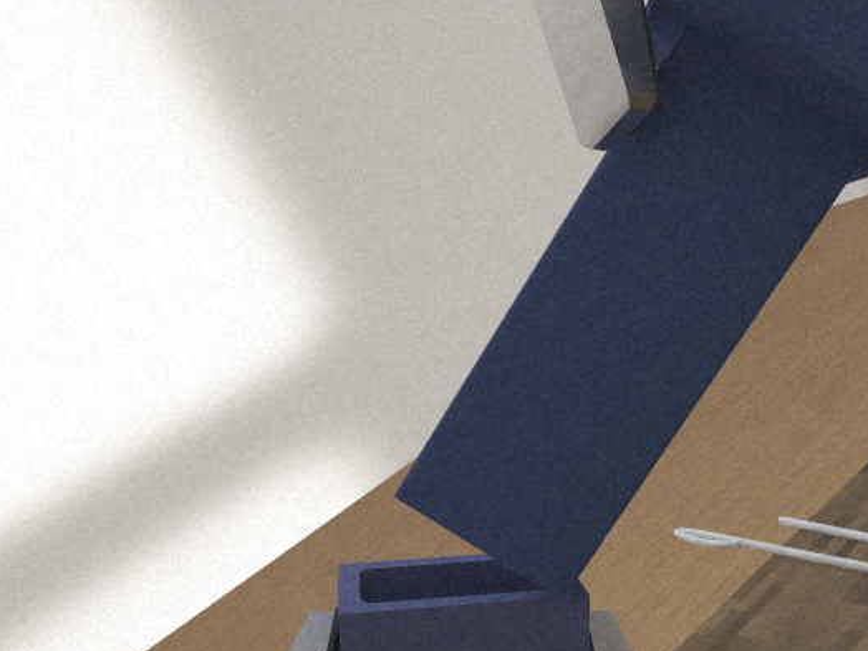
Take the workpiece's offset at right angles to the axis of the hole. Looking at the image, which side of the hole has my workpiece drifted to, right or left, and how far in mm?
Right, 4 mm
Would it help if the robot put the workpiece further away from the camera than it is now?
Yes
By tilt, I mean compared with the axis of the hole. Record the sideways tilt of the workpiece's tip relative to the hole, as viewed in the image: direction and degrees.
Left, 33°
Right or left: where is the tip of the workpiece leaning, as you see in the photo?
left
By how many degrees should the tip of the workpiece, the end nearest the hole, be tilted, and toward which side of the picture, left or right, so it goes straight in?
33° to the right
